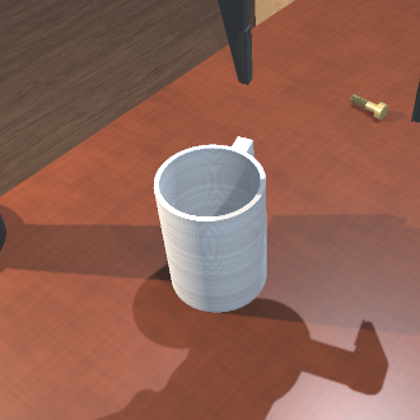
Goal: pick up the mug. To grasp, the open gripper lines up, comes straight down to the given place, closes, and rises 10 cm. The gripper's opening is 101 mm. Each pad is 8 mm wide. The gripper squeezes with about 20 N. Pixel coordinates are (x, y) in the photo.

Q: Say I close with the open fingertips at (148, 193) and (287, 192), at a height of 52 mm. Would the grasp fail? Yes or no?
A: No
